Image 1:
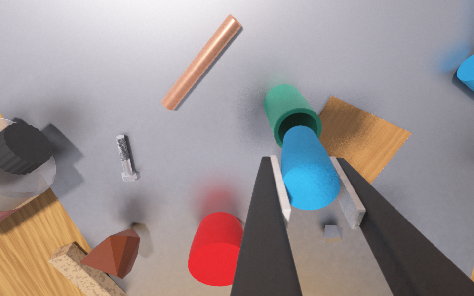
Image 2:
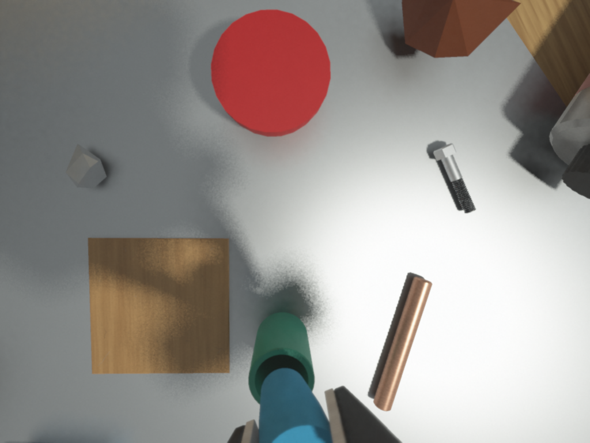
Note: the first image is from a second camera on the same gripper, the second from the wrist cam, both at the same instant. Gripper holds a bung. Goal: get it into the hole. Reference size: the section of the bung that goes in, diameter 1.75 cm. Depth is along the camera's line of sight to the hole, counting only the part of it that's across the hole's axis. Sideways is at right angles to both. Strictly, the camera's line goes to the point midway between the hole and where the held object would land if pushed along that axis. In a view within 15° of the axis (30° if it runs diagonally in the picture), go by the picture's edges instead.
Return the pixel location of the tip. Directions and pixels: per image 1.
(299, 140)
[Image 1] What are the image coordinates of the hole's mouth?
(298, 131)
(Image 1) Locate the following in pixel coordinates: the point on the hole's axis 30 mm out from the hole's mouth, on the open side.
(316, 165)
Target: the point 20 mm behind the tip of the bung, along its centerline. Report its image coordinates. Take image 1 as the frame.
(304, 163)
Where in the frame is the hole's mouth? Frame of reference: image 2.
(281, 380)
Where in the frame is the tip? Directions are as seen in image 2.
(283, 390)
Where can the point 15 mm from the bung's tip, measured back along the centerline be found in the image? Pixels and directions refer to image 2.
(290, 416)
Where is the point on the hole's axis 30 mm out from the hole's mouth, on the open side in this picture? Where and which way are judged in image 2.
(280, 440)
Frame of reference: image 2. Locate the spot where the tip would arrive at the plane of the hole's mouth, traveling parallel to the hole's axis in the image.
(283, 377)
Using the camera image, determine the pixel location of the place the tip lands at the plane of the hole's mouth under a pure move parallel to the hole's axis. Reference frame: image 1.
(295, 132)
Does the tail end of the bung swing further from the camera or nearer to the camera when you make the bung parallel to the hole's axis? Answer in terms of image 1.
further
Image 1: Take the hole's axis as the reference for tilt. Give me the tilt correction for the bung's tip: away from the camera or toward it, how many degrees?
Toward the camera, 4.5°
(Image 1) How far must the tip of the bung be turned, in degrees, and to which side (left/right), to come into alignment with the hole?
6.1 degrees, left
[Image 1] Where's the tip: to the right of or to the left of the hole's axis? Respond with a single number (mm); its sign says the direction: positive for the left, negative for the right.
+1
